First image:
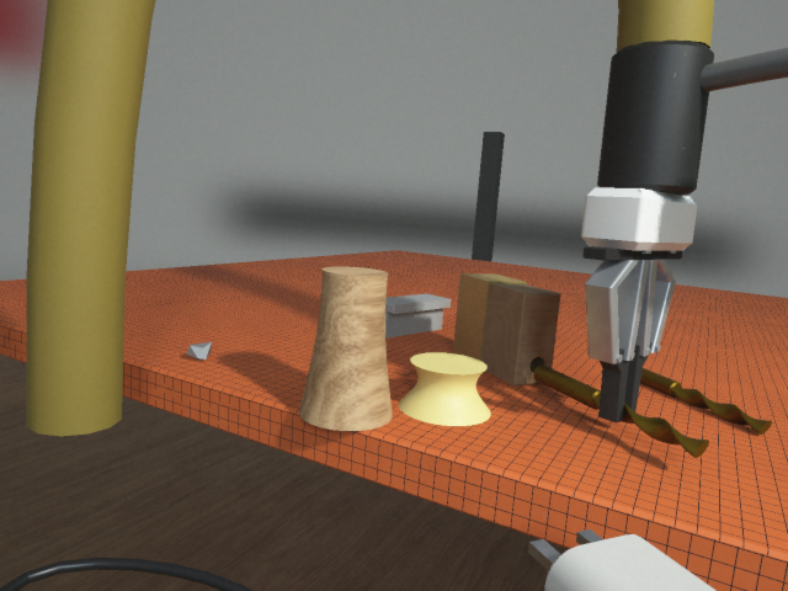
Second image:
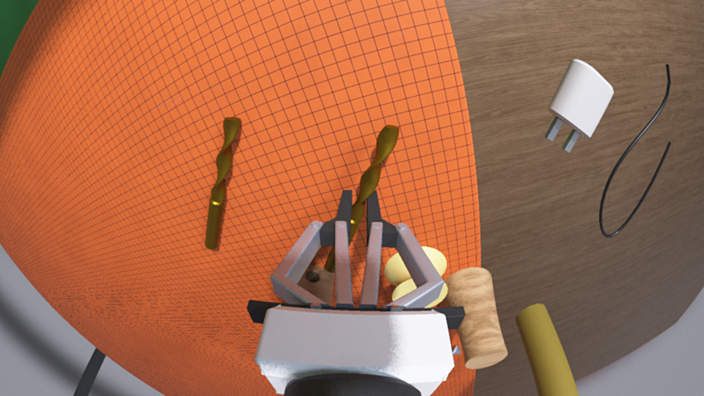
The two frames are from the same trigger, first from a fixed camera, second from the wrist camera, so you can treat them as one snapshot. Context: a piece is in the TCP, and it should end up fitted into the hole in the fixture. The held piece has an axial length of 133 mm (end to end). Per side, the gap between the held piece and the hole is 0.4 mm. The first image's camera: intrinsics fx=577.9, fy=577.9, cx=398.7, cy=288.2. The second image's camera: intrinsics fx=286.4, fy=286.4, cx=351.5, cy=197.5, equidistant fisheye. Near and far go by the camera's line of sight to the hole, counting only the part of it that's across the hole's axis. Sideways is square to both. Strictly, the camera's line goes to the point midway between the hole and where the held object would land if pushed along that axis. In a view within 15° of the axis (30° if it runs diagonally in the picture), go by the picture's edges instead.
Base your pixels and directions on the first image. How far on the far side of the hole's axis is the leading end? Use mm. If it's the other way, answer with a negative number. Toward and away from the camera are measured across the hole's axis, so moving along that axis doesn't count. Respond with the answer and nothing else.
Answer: -11.8
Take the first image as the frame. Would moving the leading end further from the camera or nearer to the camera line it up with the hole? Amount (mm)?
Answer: Further, 11.8 mm
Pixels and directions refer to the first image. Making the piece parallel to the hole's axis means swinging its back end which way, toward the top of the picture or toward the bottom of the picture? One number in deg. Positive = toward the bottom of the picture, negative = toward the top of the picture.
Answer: 0
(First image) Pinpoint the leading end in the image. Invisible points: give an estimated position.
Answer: [539, 372]
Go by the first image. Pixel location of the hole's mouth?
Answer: [538, 365]
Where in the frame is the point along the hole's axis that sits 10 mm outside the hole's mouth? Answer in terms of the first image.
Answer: [546, 369]
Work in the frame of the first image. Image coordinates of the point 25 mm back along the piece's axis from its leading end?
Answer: [562, 383]
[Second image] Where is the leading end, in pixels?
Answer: [331, 268]
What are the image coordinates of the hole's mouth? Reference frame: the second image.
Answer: [312, 276]
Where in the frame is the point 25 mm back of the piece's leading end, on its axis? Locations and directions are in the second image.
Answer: [339, 248]
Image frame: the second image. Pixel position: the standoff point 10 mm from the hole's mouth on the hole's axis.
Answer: [315, 269]
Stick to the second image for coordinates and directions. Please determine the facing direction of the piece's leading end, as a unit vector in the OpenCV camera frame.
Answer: [-0.32, 0.78, 0.53]
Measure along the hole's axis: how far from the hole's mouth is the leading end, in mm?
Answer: 17.5 mm
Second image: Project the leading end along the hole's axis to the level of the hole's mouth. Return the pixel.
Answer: [325, 280]
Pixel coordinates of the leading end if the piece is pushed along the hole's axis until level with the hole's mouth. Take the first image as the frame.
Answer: [524, 365]
